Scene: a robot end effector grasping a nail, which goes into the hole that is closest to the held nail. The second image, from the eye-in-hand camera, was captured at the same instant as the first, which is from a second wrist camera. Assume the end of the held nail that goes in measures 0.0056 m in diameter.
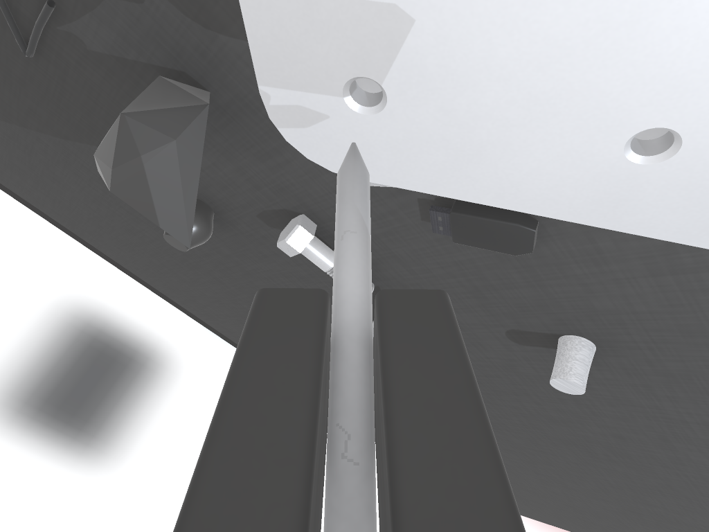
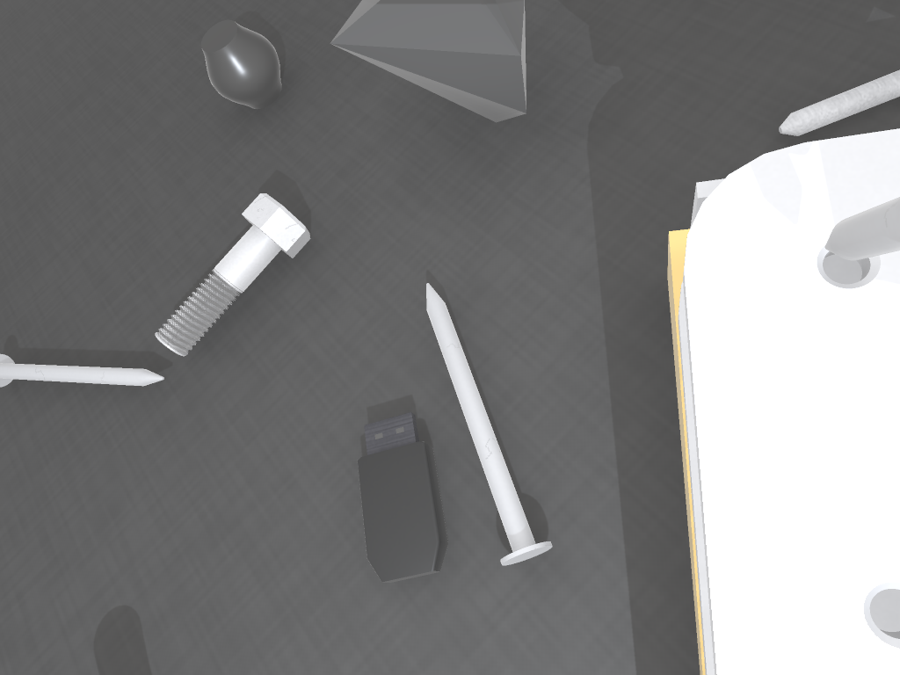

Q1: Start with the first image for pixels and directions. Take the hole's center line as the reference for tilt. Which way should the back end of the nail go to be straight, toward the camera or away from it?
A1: Away from the camera, by 9.3°.
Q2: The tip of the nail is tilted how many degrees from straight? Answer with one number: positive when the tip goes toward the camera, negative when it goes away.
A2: -9.3°
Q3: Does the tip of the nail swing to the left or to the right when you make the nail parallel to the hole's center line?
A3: Right
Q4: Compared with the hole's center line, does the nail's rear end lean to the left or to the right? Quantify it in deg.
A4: 12.3 deg right
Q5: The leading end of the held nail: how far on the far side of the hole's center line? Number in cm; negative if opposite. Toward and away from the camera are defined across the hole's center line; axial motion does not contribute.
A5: 0.4
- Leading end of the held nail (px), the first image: [353, 144]
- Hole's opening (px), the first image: [364, 96]
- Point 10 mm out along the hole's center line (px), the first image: [350, 135]
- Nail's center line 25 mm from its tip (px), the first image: [352, 254]
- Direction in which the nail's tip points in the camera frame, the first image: [0.00, -0.82, 0.58]
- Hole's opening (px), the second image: [848, 262]
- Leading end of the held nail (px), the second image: [828, 246]
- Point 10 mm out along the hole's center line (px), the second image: [870, 237]
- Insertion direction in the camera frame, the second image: [0.32, 0.21, 0.92]
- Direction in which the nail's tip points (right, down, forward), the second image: [0.22, -0.03, 0.98]
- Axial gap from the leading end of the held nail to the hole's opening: 0.8 cm
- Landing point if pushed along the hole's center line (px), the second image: [815, 264]
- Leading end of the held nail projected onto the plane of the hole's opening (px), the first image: [363, 115]
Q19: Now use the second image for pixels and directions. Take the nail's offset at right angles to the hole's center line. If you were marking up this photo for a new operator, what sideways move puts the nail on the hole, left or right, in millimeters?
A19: Right, 4 mm
